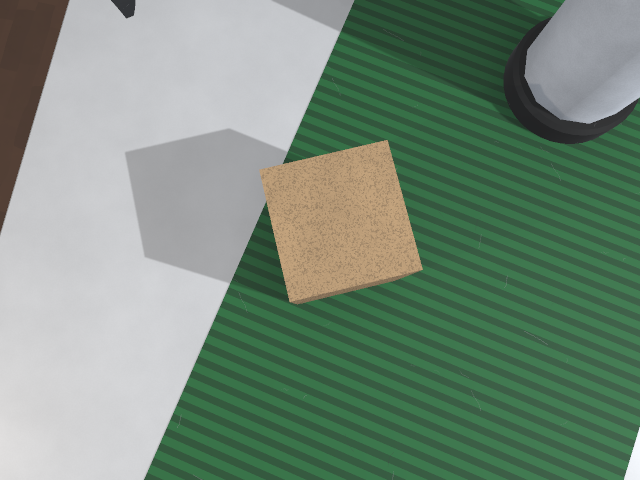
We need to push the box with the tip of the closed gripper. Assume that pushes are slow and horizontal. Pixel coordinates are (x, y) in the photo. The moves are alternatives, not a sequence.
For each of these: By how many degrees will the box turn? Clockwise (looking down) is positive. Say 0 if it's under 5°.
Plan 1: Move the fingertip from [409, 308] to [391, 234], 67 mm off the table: -35
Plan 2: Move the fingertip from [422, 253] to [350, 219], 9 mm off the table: -16
